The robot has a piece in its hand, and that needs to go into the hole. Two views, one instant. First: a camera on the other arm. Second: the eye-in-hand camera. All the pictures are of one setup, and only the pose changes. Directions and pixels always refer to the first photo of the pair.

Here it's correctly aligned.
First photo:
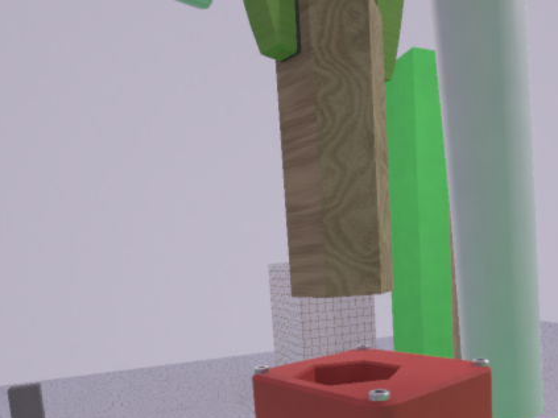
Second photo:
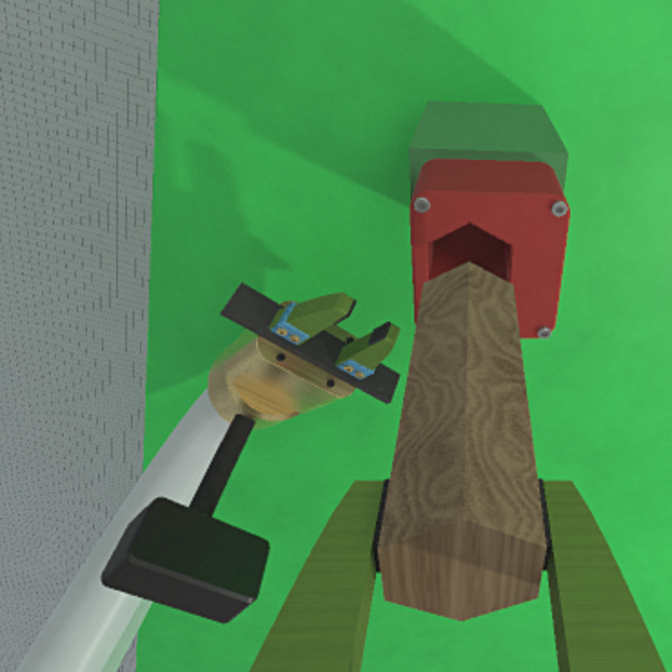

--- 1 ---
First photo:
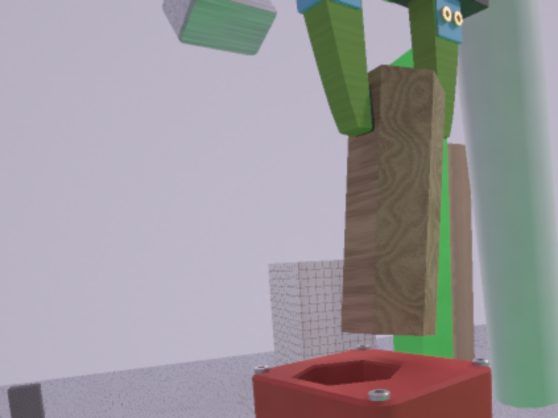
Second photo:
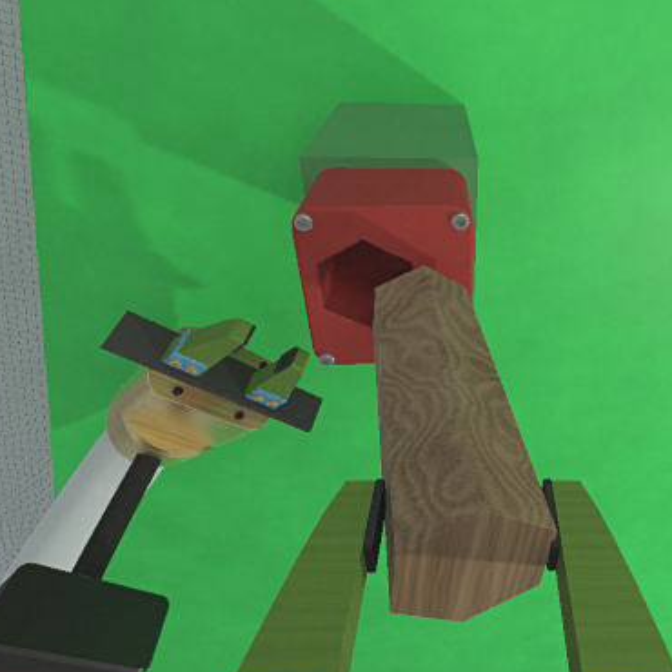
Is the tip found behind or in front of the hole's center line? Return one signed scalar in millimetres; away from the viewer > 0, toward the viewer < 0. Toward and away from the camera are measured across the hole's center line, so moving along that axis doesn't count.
12.6
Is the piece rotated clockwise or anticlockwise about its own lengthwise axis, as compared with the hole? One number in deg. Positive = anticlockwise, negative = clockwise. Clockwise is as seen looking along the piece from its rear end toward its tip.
-6.5
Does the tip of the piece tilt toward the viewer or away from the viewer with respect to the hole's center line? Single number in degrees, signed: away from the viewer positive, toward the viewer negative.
-6.2

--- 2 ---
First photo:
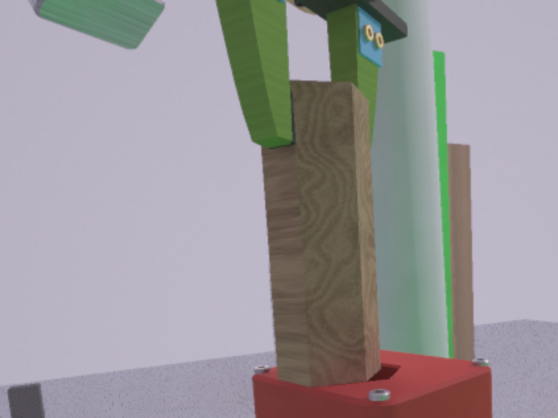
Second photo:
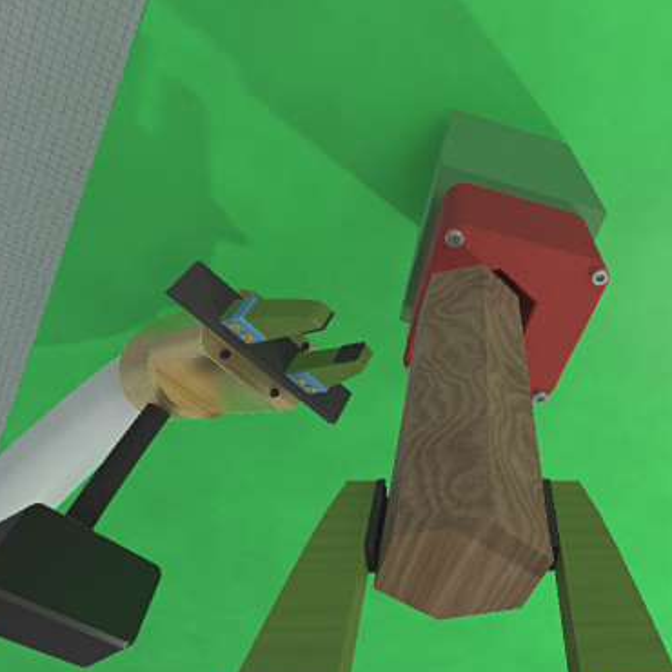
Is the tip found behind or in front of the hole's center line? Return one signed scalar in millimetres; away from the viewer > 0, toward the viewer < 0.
-2.9
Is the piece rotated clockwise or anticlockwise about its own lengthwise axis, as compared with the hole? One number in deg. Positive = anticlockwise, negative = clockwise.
-0.9
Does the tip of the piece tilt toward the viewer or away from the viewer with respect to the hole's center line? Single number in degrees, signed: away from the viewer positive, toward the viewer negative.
0.0

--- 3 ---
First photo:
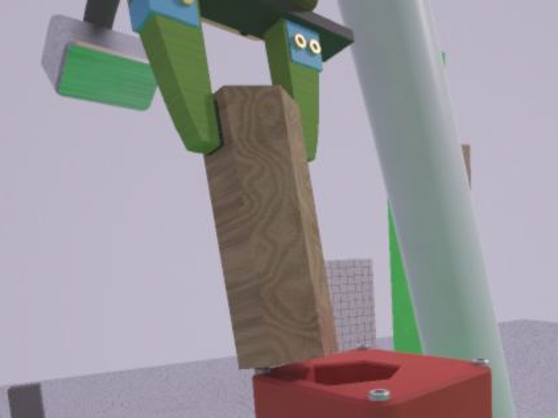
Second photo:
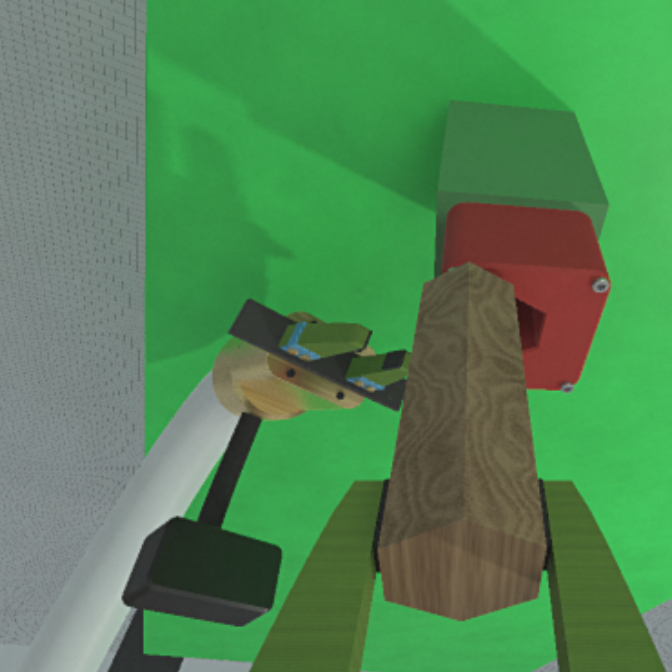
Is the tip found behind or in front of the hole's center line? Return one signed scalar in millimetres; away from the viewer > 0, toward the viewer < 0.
5.1
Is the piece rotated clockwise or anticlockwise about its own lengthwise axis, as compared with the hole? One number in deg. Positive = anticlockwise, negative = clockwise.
3.4
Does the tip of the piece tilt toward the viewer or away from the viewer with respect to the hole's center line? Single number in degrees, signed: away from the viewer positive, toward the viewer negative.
-7.1

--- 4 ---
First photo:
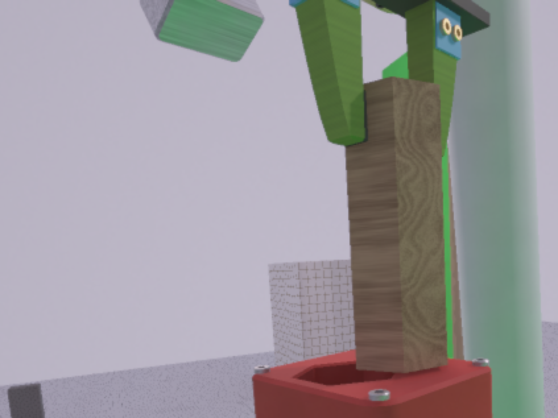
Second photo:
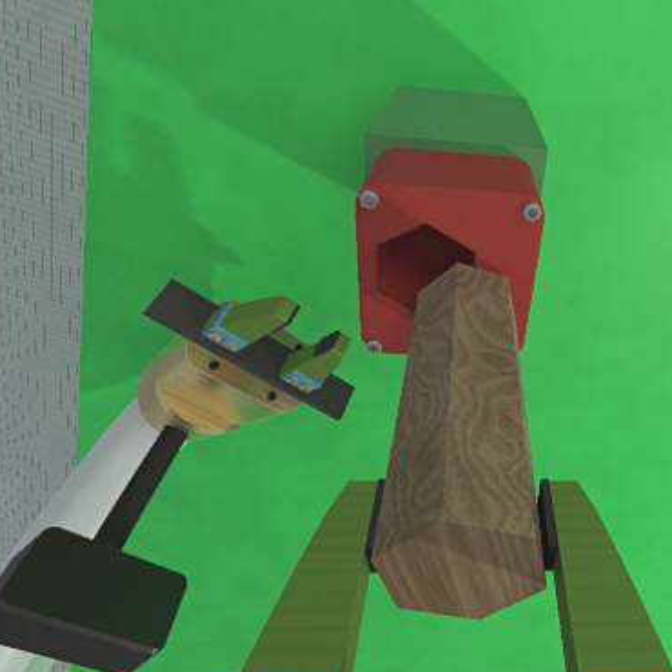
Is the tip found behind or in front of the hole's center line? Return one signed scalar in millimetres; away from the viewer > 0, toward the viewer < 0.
4.0
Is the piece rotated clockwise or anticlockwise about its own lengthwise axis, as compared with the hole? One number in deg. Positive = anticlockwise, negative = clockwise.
15.5
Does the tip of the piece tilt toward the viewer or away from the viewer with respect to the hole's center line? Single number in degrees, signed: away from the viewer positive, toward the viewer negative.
0.0

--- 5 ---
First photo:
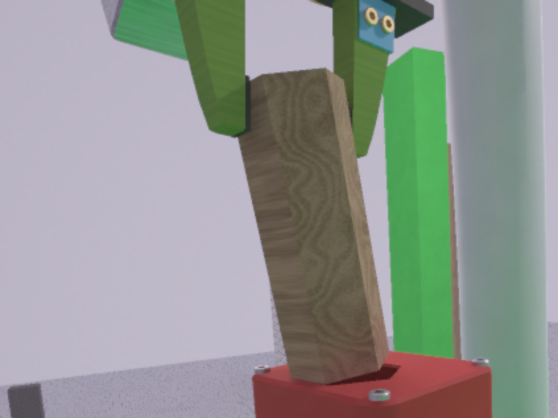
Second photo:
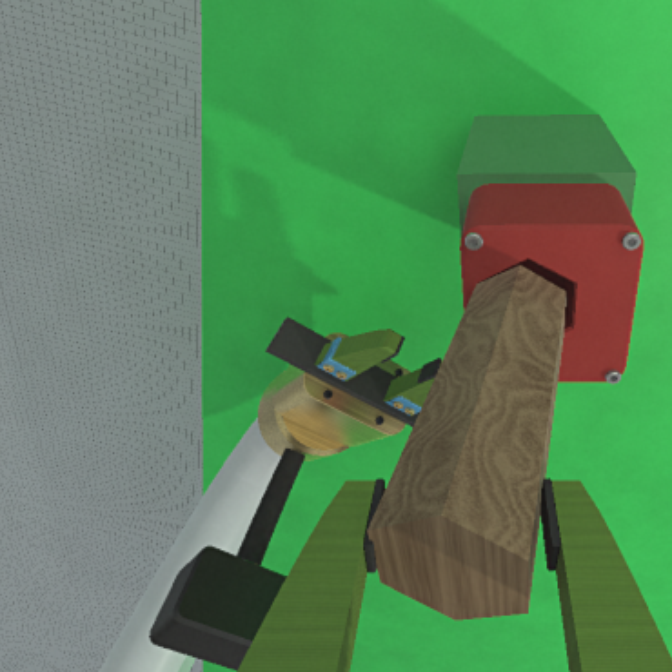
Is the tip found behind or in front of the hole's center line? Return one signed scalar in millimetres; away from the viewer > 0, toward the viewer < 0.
-1.2
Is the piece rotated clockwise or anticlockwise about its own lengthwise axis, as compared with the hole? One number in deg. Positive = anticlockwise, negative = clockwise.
0.6
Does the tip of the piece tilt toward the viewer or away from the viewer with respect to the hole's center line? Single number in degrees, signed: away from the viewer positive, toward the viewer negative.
5.9
